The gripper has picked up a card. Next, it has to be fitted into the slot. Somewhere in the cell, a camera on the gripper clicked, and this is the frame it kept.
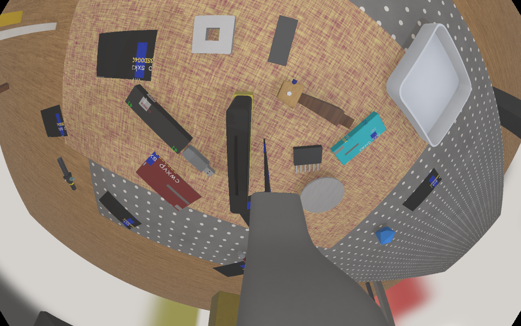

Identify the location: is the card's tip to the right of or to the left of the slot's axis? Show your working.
Tip at (268, 171), slot at (236, 169)
Gap along the axis ≈ 2.7 mm
Pushed straight in, it lands at (267, 169)
Its miss has a component of 31.8 px right
Scale that way ≈ 1.31 px/mm
Offset = 31.8 / 1.31 = 24.3 mm
So: right
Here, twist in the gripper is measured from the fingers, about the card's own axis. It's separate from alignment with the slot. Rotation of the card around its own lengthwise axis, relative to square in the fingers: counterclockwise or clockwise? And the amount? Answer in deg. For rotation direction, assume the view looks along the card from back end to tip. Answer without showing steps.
counterclockwise, 10 deg
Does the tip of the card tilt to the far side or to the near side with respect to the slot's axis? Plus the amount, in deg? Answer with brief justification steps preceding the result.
Tip at (268, 171)
20 mm back along its center line: (268, 187)
If it were straight, that would be at (269, 188)
The difference has a component of 1.1 px to the near side
At about 1.16 px/mm, that's 1.1 / 1.16 = 0.9 mm
Its back end leans asin(0.9 / 20) = 3° that way, so its tip points to the far side
So: far side, 3 deg
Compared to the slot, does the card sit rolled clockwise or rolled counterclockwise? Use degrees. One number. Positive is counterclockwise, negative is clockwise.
10
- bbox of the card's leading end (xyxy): [263, 140, 271, 197]
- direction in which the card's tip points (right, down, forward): [0.01, -0.49, 0.87]
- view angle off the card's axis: 32 deg
